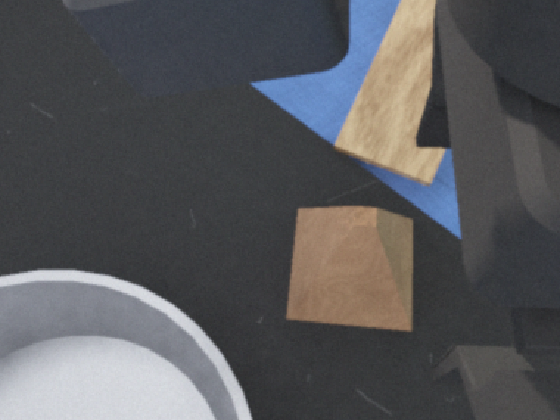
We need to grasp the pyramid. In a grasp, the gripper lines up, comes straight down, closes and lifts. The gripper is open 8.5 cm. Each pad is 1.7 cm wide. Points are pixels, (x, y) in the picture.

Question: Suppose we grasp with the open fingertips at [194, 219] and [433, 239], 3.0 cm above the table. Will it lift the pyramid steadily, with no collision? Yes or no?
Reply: Yes
